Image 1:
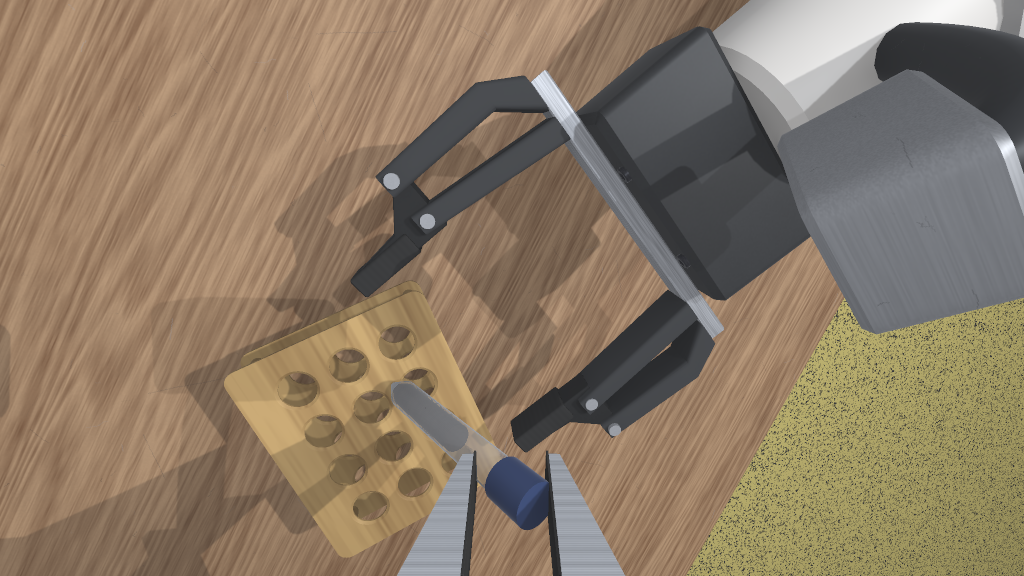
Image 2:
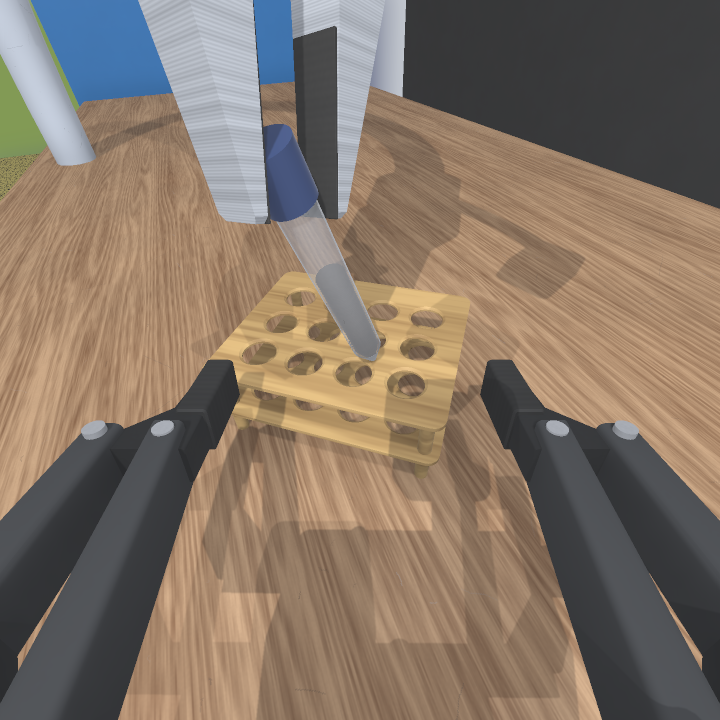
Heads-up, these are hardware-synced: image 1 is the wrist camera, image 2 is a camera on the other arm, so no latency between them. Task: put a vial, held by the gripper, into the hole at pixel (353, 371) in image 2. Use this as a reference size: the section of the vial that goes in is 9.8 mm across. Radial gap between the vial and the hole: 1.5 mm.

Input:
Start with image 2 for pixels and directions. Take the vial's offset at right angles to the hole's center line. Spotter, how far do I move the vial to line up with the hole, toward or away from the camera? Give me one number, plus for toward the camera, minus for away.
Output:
+6 mm

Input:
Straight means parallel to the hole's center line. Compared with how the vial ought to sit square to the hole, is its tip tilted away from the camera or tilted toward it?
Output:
Away from the camera

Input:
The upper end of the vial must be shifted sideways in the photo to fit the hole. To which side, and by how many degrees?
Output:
Right, 15°

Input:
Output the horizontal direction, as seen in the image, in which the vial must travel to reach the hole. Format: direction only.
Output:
left

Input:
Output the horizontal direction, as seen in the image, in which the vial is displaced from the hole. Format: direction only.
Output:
right

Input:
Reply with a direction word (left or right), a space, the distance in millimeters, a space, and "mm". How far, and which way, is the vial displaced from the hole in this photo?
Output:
right 7 mm
